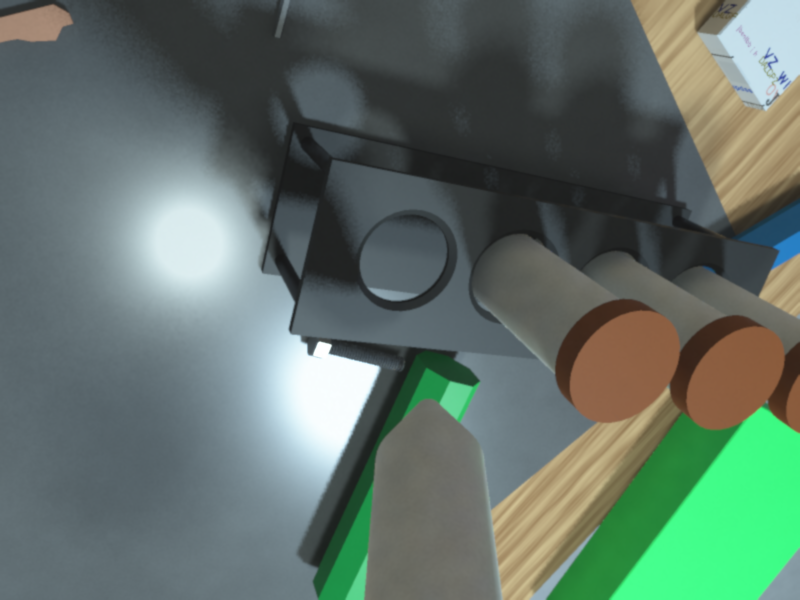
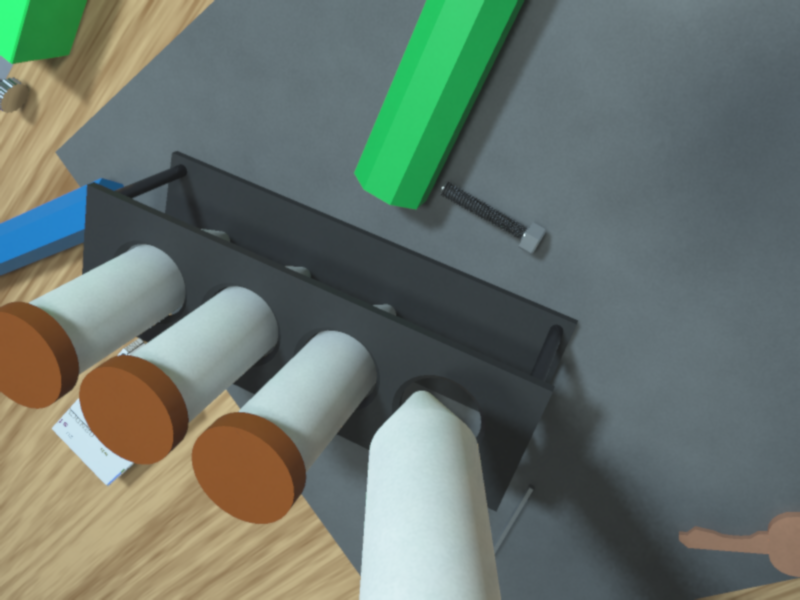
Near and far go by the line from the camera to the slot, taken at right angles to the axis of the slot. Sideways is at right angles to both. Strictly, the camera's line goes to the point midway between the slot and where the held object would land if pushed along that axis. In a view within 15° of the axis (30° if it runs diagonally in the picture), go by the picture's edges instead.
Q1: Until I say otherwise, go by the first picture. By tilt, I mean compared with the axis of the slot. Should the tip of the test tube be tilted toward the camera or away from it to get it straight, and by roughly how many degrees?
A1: Toward the camera, 12°
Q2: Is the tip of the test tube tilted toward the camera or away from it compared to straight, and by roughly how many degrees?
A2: Away from the camera, 12°
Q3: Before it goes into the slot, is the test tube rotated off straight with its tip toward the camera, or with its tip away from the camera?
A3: It's rotated with its tip away from the camera.
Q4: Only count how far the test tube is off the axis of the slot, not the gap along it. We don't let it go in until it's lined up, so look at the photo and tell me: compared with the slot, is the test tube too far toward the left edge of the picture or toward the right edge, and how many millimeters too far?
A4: Toward the left edge, 21.1 mm
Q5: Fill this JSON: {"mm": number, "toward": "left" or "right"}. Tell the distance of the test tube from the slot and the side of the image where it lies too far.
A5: {"mm": 21.1, "toward": "left"}
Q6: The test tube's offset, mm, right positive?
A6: -21.1 mm
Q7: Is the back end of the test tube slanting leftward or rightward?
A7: It slants leftward.
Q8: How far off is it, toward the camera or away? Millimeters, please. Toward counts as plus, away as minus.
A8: -20.2 mm
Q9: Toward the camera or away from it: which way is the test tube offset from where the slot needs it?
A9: Away
